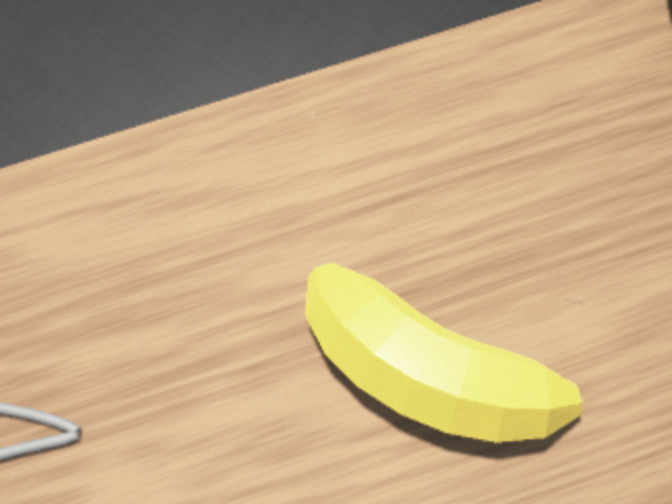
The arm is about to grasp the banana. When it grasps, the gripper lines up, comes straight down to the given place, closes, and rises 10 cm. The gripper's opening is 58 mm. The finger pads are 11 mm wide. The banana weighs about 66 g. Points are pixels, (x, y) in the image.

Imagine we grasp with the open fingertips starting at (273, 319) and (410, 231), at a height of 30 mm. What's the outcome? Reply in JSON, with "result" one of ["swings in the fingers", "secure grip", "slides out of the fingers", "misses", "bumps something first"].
{"result": "misses"}
